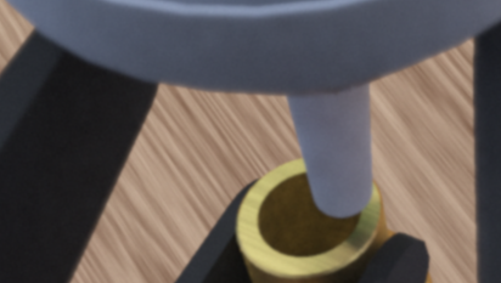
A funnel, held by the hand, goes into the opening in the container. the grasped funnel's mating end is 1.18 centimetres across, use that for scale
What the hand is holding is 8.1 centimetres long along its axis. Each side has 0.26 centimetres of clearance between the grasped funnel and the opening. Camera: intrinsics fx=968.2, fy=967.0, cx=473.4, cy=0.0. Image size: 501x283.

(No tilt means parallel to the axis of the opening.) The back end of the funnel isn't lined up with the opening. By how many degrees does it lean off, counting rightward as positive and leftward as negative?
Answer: +1.5°
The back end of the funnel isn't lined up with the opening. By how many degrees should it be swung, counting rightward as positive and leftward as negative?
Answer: -1.5°
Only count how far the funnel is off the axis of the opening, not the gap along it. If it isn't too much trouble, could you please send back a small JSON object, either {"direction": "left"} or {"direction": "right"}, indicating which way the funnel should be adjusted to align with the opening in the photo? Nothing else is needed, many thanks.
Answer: {"direction": "left"}
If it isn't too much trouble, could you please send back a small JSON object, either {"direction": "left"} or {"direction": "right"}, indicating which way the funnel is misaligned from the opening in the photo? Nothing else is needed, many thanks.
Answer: {"direction": "right"}
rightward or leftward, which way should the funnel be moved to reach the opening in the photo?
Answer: leftward
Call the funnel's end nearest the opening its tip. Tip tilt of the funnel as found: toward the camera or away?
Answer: As found, the tip is tilted 8.6° away from the camera.
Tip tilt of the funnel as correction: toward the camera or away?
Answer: As correction, the tip should be tilted 8.6° toward the camera.
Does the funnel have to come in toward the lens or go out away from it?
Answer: out
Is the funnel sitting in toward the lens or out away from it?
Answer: in
